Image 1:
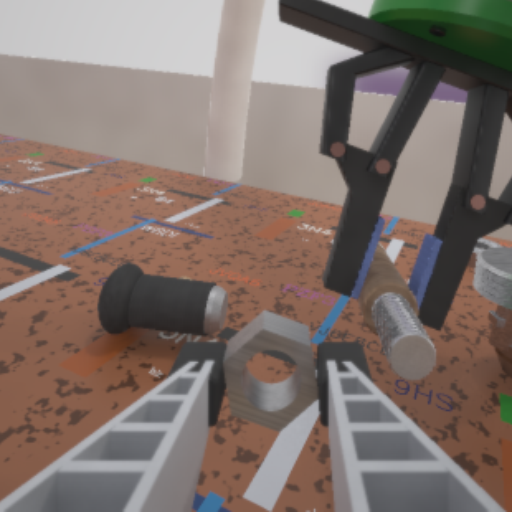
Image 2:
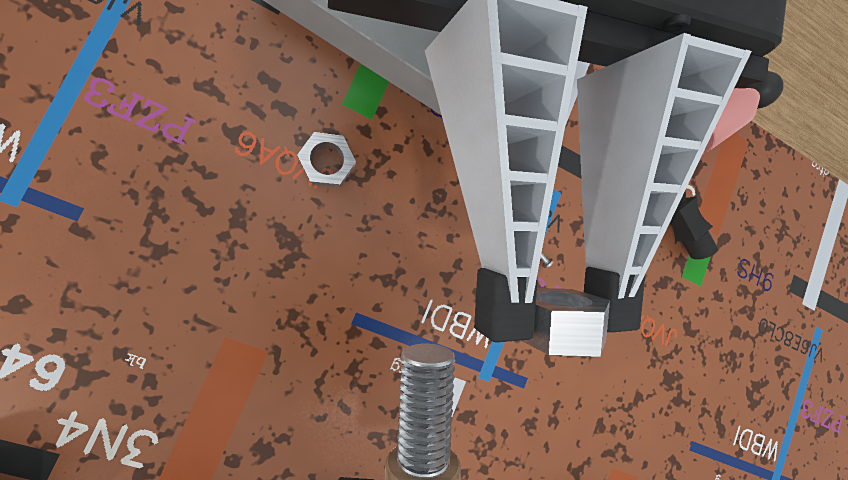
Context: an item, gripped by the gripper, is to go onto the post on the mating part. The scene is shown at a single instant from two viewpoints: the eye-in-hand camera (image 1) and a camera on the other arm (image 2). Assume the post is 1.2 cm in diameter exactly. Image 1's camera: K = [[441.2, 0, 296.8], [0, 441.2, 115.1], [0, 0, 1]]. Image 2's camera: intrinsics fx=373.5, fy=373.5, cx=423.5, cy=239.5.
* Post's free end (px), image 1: [412, 357]
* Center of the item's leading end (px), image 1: [272, 356]
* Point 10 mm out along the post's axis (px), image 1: [424, 382]
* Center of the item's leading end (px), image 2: [559, 339]
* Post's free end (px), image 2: [428, 352]
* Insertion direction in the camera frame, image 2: [-0.04, 1.00, 0.09]
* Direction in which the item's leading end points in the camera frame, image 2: [-0.02, 0.99, 0.13]
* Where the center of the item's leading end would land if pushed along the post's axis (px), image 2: [559, 342]
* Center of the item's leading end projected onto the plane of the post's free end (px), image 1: [272, 354]
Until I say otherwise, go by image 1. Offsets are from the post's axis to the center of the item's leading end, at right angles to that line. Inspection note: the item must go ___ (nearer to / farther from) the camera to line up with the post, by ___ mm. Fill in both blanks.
Farther from, 6.9 mm
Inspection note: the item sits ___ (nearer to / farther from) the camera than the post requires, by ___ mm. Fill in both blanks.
Nearer to, 6.9 mm
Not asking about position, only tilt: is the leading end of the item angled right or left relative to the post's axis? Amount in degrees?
2° left
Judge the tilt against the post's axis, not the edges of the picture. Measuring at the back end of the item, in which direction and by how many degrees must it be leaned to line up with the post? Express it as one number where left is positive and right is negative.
+2°
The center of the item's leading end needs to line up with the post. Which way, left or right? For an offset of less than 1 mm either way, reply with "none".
Right
